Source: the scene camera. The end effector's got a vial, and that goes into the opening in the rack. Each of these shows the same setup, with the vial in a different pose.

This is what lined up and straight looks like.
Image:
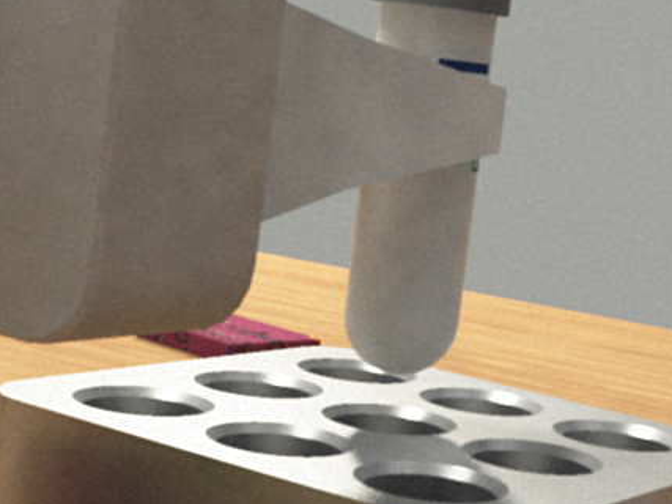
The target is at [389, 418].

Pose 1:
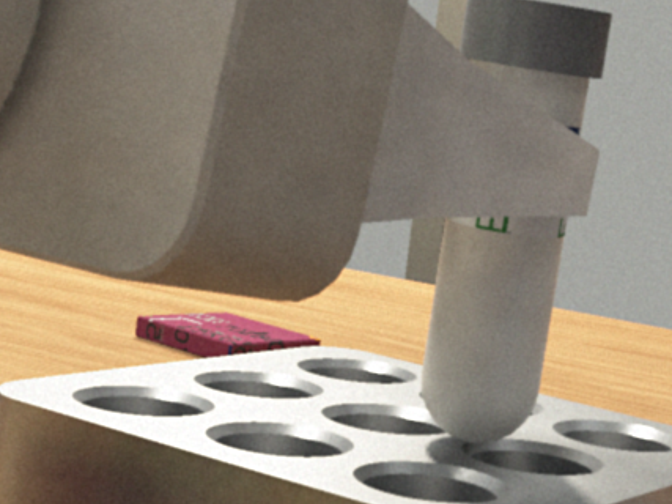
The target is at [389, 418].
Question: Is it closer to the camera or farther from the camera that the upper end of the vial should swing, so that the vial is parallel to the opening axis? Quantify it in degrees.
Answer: 1° farther
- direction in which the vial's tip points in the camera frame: [-0.16, 0.98, 0.09]
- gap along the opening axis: 0.2 mm

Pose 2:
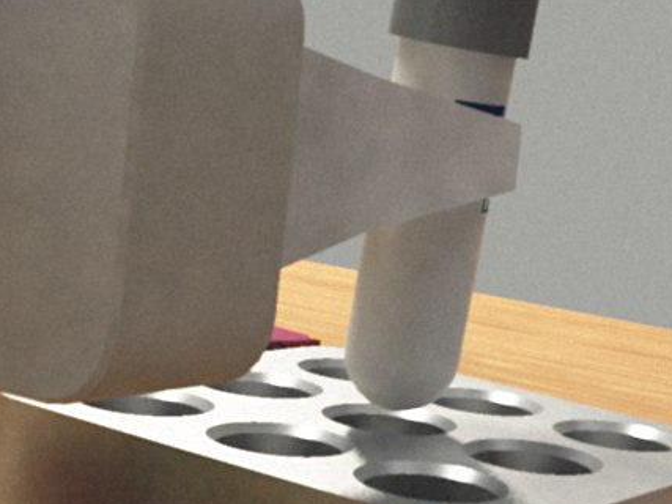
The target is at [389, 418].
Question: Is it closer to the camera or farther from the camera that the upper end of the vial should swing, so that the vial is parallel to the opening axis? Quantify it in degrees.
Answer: 2° farther
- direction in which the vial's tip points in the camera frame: [-0.19, 0.98, 0.11]
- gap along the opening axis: 3.0 mm

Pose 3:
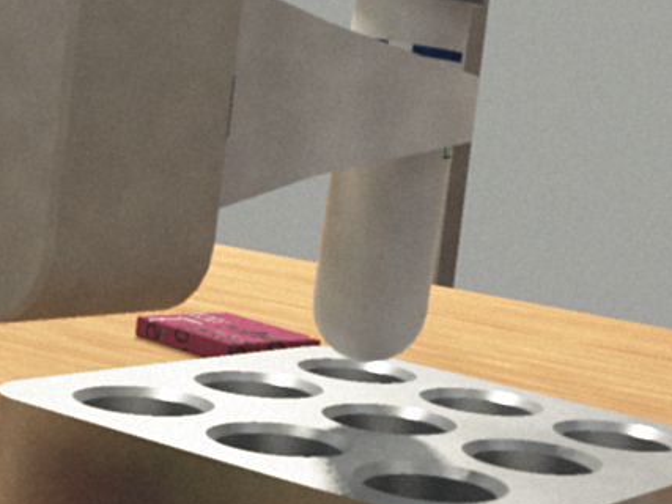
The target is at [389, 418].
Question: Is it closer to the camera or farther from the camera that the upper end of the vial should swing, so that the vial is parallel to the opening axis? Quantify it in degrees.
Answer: 2° closer
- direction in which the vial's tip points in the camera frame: [-0.15, 0.99, 0.04]
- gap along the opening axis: 11.9 mm

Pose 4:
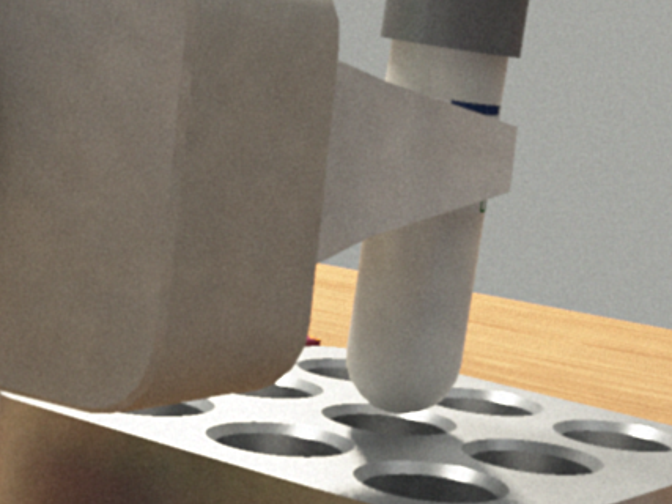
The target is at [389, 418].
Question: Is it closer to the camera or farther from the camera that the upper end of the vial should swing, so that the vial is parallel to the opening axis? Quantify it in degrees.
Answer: 1° farther
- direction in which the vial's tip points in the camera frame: [-0.15, 0.98, 0.09]
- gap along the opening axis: 2.3 mm

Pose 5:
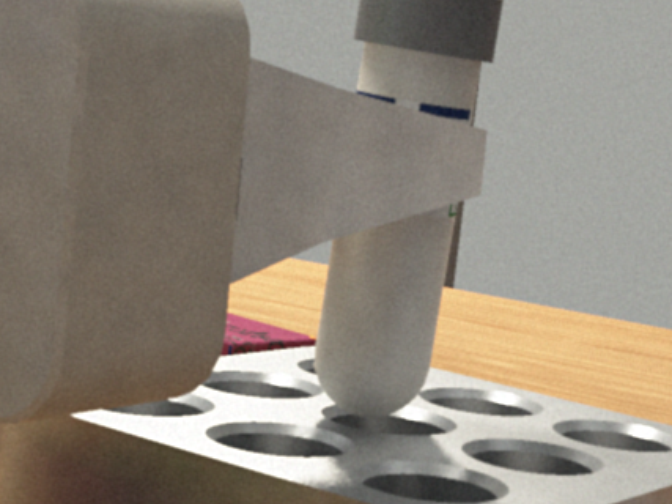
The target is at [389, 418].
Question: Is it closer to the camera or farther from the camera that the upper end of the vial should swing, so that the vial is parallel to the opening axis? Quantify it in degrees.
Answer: 0°
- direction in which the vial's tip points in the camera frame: [-0.17, 0.98, 0.08]
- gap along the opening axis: 0.8 mm
